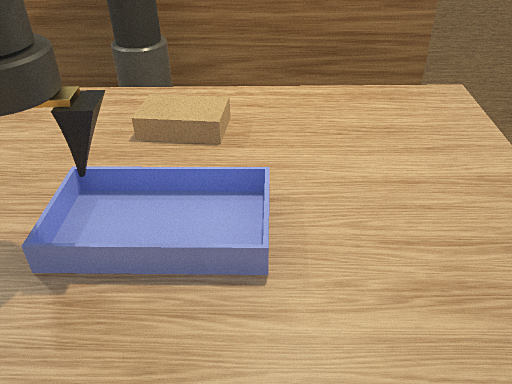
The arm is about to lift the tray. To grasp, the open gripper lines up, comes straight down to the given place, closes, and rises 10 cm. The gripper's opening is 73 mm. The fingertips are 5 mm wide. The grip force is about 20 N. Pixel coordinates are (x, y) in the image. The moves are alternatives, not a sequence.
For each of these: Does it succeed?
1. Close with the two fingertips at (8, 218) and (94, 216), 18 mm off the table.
Yes
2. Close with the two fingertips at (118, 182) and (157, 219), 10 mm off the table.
No
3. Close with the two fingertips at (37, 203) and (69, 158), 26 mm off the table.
No
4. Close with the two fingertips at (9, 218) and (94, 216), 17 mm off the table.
Yes
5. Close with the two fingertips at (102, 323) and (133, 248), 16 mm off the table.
Yes
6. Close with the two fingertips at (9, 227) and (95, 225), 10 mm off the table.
Yes
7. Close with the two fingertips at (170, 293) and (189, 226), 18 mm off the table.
Yes
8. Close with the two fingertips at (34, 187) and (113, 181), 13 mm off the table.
No
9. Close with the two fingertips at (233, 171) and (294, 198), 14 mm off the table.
No
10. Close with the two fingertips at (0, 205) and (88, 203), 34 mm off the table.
No
